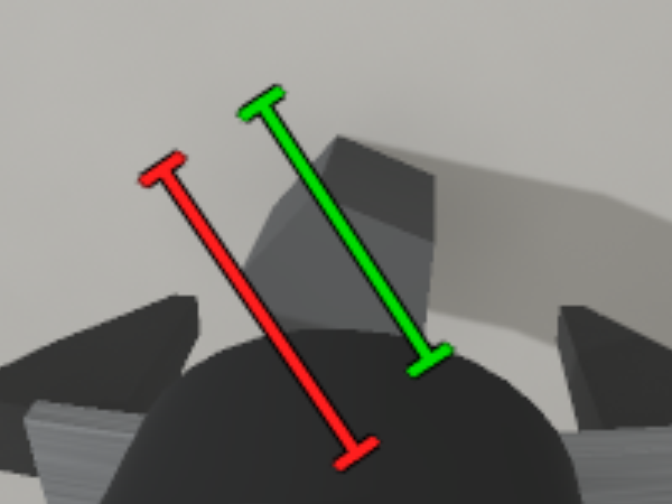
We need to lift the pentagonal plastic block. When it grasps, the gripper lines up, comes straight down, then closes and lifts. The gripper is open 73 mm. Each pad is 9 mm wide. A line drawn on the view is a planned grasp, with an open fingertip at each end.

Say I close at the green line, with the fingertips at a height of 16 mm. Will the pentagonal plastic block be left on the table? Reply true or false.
false
